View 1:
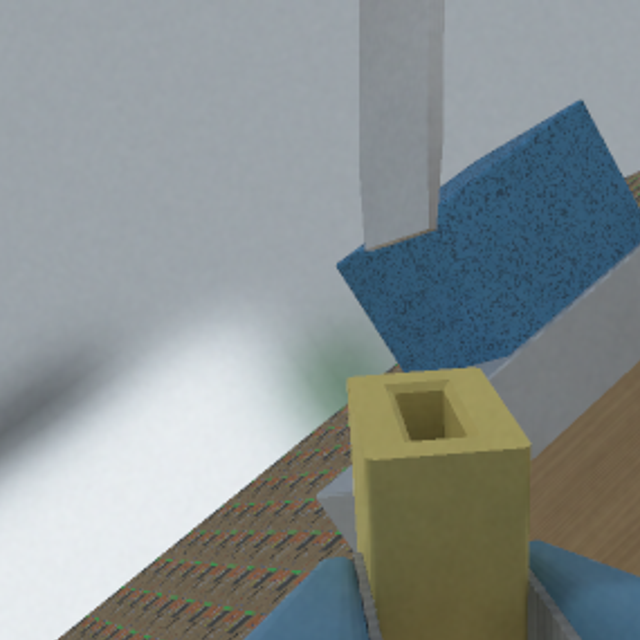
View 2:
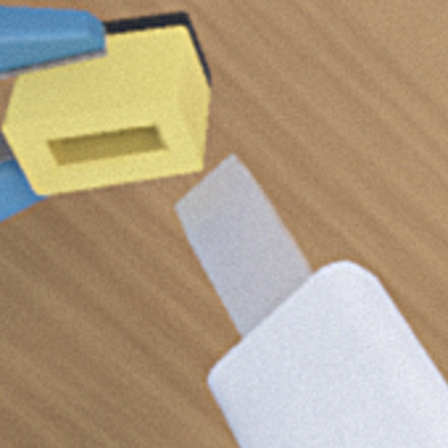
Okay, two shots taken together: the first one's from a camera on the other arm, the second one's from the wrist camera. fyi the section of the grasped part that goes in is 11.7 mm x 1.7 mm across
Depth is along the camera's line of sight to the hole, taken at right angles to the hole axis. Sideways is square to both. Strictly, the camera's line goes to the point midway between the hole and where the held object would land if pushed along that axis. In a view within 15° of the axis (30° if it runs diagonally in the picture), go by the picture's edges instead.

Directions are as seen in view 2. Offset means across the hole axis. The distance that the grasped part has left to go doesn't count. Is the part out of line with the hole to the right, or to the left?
right
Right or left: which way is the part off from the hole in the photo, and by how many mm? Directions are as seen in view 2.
Right, 13.2 mm
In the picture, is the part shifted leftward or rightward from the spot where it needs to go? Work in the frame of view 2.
It's shifted rightward.
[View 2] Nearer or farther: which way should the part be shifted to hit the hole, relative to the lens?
Farther
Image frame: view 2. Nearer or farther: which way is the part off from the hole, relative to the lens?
Nearer
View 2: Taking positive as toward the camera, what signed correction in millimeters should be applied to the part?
-6.2 mm
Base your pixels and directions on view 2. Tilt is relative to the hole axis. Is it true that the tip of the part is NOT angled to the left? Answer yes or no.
no
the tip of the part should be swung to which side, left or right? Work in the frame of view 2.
right
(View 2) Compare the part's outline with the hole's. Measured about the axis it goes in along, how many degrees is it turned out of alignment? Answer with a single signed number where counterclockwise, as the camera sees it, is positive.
+28 degrees
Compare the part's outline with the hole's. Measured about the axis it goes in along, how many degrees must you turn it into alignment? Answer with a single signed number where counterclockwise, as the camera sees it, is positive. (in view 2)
-28 degrees
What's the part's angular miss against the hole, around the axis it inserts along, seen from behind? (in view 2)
28 degrees counterclockwise
